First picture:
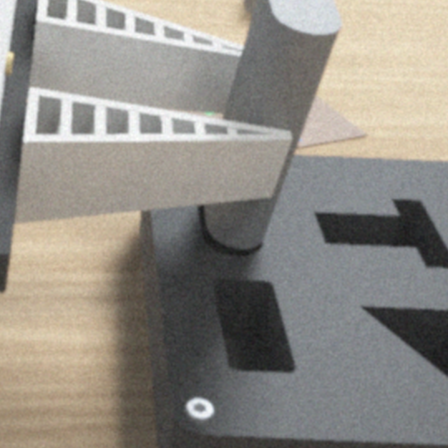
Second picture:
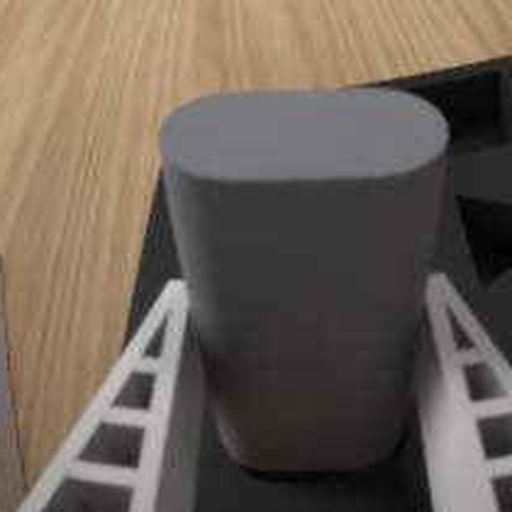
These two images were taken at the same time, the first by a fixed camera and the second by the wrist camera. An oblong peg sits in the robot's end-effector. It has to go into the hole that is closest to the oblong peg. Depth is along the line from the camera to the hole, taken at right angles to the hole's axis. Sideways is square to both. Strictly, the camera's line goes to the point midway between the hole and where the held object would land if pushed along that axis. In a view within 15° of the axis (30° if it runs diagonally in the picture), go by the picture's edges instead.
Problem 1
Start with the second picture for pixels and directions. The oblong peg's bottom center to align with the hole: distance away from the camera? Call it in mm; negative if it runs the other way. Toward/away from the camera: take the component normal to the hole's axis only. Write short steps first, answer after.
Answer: The second picture: bottom at (310, 431), hole at (320, 441)
The first picture: bottom at (232, 209), hole at (229, 223)
Let g be the gap along the axis, d the offset away from the second picture's camera, and s the offset to the right in the second picture
s ≈ -0.6 mm
In the second picture it looks 2.2 mm out along the axis: 0.37 g + 0.93 d + 0.01 s = 2.2
In the first picture it looks 3.8 mm out along the axis: 0.83 g + 0.31 d - 0.46 s = 3.8
Solving: g = 3.9 mm, d = 0.8 mm
=> -0.8

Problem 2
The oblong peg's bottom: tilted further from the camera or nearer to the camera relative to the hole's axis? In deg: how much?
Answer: 2 deg nearer

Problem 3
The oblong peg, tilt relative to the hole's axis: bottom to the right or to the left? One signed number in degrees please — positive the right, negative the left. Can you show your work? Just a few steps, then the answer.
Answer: Bottom at (310, 431)
50 mm back along its center line: (305, 236)
If it were straight, that would be at (231, 272)
The difference has a component of 83.9 px to the right
At about 9.04 px/mm, that's 83.9 / 9.04 = 9.3 mm
Its top leans asin(9.3 / 50) = 11° that way, so its bottom points to the left
=> -11
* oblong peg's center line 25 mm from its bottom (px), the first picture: (256, 137)
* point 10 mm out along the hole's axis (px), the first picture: (233, 192)
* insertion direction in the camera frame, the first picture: [-0.04, 0.87, 0.48]
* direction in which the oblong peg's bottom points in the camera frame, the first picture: [-0.13, 0.78, 0.62]
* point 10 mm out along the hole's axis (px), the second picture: (309, 421)
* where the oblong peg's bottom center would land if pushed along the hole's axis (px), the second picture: (314, 439)
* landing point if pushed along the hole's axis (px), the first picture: (230, 222)
